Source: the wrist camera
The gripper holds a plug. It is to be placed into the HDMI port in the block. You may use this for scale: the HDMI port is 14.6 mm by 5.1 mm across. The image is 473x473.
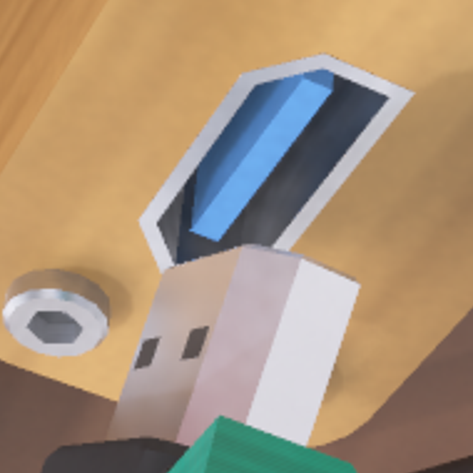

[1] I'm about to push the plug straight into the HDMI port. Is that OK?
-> Not yet. Swing the plug's tail end 13° right and 27° towards the camera, pivoting on its tip. Then push it straight in.
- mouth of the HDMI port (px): (257, 176)
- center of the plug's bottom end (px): (250, 273)
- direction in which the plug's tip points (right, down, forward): [0.31, -0.94, 0.12]
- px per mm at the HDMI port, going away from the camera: 15.7
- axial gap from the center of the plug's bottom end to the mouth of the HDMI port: 5.4 mm
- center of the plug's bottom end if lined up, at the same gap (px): (248, 273)
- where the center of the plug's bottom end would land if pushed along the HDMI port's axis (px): (259, 177)
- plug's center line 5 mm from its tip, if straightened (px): (242, 367)
